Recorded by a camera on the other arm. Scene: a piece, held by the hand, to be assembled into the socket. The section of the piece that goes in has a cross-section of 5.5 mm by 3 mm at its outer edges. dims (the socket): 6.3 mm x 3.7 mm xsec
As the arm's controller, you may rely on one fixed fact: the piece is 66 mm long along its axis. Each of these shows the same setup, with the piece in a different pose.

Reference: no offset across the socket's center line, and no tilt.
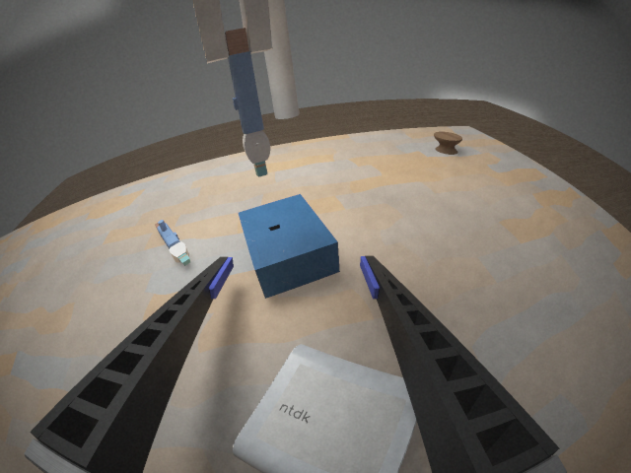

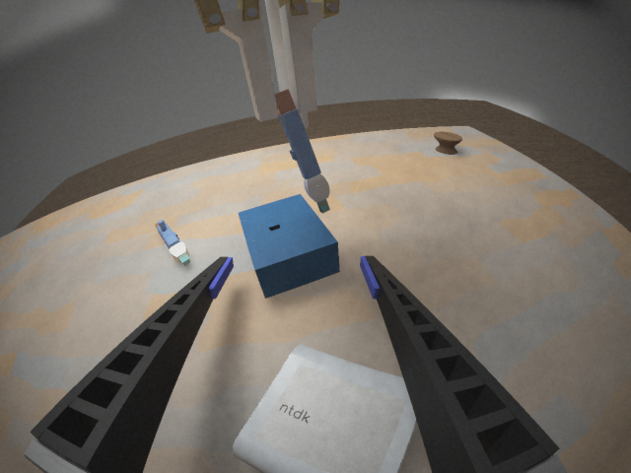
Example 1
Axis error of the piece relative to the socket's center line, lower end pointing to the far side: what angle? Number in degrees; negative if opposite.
-7
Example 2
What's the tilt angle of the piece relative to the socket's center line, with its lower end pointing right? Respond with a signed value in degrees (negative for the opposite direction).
+13
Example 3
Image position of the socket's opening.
(274, 227)
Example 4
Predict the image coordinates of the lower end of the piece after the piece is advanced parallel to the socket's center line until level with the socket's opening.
(325, 212)
